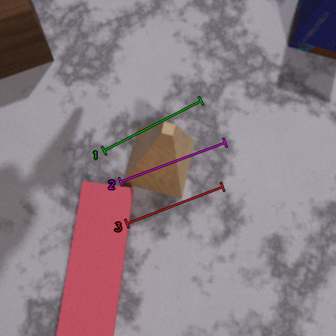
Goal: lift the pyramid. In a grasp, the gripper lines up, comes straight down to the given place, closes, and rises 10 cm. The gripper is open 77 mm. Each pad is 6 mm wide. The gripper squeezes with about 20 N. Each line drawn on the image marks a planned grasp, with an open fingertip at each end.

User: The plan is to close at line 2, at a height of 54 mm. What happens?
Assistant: It slips out as the fingers close.
